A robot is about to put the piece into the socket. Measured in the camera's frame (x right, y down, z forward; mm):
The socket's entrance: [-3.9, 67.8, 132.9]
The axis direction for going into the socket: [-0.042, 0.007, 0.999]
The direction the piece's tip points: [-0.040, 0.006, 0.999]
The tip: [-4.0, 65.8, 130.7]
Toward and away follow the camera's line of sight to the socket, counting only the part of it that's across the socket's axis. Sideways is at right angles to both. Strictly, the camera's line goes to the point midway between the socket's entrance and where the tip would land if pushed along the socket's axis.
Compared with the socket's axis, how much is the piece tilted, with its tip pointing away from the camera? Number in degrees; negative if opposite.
0
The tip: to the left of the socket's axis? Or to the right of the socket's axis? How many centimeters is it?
0.0 cm
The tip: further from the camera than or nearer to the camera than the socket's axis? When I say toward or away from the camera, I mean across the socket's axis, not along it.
Nearer
